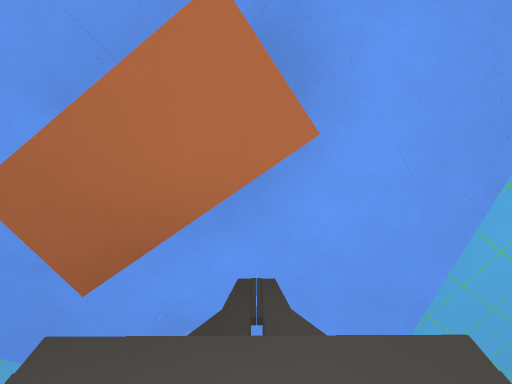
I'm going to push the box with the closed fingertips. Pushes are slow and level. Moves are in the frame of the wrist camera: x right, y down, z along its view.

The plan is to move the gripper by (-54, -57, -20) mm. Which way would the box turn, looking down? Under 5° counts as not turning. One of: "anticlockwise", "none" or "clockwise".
clockwise

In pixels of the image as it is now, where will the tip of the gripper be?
(92, 125)
